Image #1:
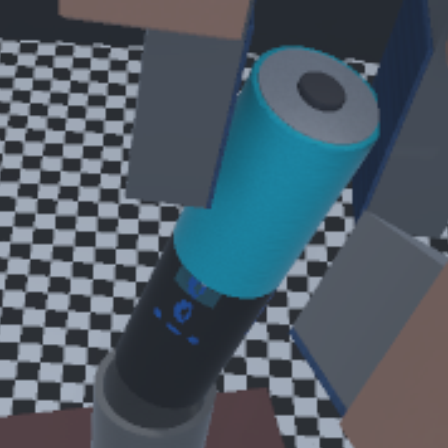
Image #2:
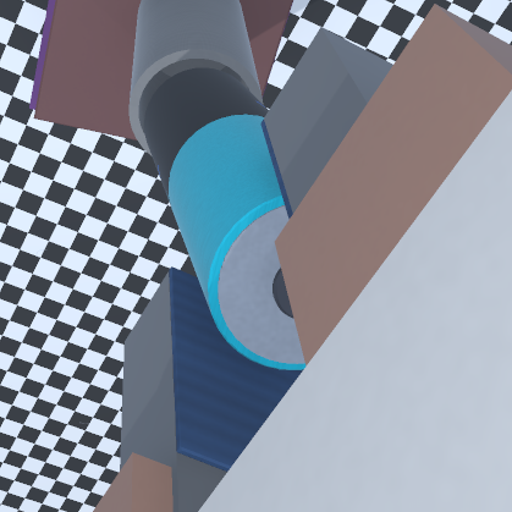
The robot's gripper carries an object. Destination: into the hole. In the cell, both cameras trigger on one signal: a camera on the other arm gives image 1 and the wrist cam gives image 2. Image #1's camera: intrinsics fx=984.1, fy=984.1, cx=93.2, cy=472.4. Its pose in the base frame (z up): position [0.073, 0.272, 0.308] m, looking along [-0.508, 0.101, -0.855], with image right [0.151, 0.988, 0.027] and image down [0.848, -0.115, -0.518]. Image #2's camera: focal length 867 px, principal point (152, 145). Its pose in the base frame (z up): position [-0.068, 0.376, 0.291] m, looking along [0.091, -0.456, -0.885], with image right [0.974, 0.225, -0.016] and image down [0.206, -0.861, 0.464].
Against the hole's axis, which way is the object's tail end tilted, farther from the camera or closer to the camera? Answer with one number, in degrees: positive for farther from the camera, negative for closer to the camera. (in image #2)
-11.2
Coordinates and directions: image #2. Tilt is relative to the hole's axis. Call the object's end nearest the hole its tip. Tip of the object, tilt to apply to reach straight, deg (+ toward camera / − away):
11.2°
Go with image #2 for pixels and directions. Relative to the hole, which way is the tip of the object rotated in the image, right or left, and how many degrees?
Left, 8.0 degrees
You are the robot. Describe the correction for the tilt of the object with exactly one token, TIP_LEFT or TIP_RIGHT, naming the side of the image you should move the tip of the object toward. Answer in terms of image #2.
TIP_RIGHT
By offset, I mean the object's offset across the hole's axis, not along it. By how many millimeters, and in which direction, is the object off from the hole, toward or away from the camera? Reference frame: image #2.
1 mm toward the camera
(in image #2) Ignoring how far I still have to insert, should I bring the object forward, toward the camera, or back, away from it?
I should bring it back.
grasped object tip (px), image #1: (163, 365)
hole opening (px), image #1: (155, 385)
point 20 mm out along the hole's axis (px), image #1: (163, 324)
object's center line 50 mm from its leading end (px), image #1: (263, 193)
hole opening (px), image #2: (196, 112)
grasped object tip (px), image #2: (200, 123)
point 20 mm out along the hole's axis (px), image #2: (199, 162)
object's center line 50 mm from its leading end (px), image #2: (262, 218)
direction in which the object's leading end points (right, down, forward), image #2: [-0.11, -0.27, 0.96]
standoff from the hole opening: 7 mm
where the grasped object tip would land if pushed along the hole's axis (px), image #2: (199, 107)
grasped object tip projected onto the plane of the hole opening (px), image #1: (160, 386)
